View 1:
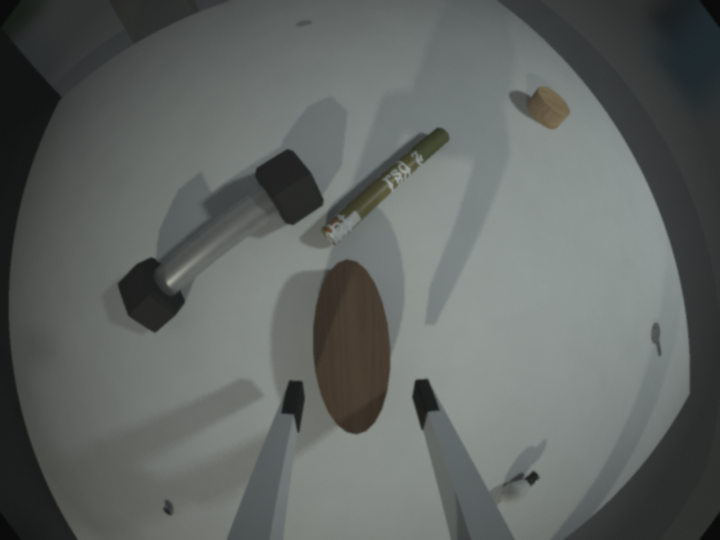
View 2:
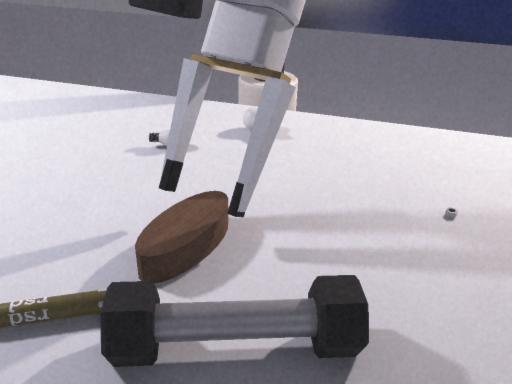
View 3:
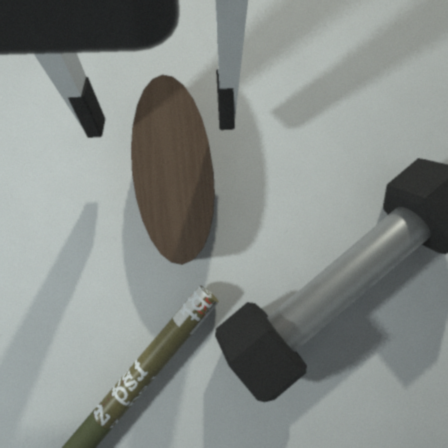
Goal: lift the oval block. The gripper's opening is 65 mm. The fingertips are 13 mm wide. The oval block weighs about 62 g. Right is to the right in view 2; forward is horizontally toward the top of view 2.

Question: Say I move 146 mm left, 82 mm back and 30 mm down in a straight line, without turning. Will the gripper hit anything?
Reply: Yes
